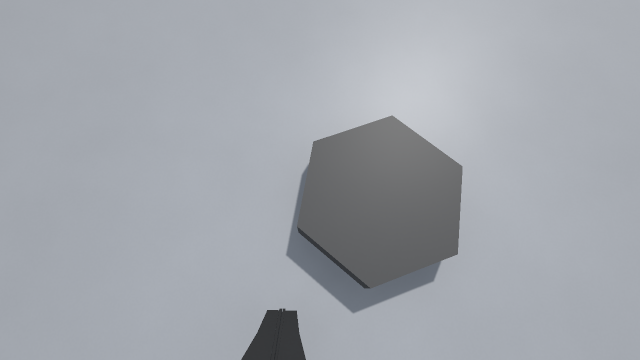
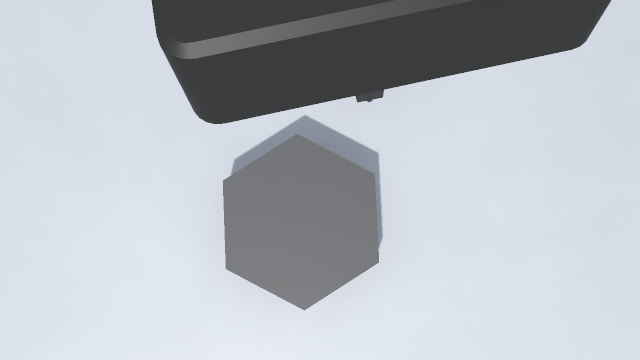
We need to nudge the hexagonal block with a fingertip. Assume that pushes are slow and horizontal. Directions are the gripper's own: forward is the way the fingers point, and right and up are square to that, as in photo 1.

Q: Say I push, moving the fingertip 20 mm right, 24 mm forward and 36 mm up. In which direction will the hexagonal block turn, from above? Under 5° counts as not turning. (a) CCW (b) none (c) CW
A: c
